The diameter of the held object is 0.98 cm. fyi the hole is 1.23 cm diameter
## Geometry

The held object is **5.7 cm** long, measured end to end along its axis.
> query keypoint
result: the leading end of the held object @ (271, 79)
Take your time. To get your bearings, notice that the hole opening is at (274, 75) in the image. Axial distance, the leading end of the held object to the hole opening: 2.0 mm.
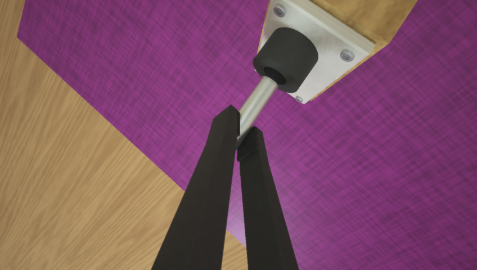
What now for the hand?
Move the held object 1.1 mm closer to the camera. Then slide it straight in.
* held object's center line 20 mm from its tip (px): (247, 114)
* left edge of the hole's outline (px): (263, 68)
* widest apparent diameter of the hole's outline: 27 px
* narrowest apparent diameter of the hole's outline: 11 px
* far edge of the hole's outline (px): (271, 80)
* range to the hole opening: 10.8 cm
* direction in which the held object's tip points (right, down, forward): [0.57, -0.82, 0.12]
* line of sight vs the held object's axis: 67°
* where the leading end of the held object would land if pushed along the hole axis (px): (274, 76)
